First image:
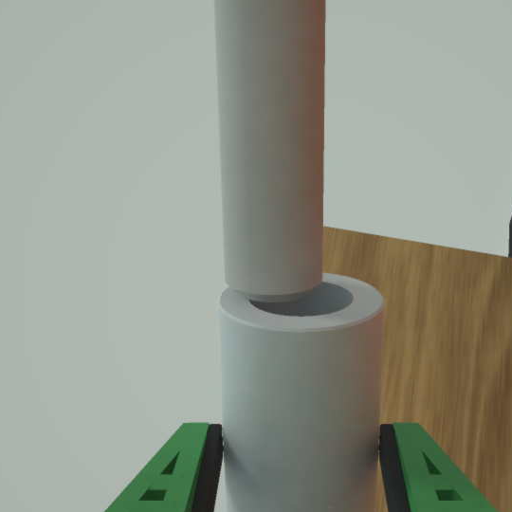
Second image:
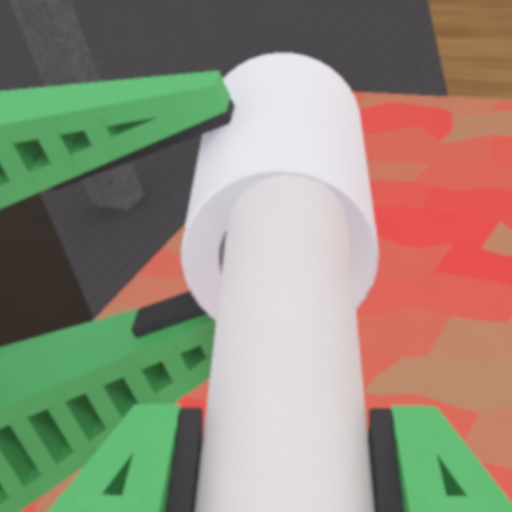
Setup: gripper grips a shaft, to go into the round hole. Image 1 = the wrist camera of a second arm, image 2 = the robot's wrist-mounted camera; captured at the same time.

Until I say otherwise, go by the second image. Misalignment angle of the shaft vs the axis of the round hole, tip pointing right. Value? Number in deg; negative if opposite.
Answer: 0
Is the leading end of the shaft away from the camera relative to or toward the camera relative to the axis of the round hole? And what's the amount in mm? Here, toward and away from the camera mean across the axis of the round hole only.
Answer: 5.3 mm toward
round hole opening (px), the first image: (301, 296)
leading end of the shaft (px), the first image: (273, 289)
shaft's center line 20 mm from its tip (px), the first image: (272, 166)
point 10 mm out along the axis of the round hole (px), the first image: (301, 236)
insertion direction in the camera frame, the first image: [0.00, 0.94, 0.34]
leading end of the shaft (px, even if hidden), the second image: (287, 223)
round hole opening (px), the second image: (280, 258)
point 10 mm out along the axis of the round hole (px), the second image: (279, 294)
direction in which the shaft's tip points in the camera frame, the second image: [-0.02, -0.39, 0.92]
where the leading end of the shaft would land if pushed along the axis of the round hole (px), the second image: (287, 223)
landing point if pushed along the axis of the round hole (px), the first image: (273, 290)
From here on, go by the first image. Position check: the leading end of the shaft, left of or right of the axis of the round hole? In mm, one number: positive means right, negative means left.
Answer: -4.3
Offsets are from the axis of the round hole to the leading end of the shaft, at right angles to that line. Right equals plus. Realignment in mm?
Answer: 4.3 mm
